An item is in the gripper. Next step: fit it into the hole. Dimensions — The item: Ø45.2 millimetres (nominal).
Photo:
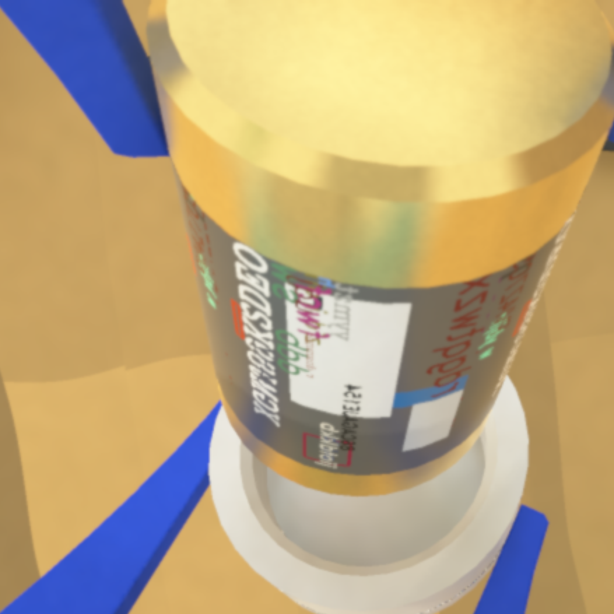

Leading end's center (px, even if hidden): (359, 371)
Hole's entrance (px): (368, 442)
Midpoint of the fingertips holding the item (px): (390, 134)
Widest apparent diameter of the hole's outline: 239 px
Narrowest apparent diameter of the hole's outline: 223 px
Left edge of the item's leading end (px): (234, 397)
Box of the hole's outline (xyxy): [250, 337, 487, 564]
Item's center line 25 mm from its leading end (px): (369, 279)
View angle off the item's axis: 30.8°
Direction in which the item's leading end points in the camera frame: [-0.13, 0.55, 0.82]
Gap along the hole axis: 26 mm

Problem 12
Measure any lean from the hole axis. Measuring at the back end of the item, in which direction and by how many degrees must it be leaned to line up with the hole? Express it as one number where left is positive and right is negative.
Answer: +11.0°

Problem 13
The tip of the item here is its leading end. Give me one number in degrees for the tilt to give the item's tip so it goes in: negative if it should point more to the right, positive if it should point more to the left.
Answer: -11.0°

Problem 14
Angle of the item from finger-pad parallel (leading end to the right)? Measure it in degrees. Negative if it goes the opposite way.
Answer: -9.6

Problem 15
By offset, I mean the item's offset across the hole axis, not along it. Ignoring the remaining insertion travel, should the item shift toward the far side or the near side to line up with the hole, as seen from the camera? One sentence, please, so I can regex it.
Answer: It should shift toward the near side.

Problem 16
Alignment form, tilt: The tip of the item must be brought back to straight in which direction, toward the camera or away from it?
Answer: The tip must be brought back 2.8° away from the camera.

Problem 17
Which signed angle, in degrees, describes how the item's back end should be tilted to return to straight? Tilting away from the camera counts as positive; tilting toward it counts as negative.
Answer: -2.8°
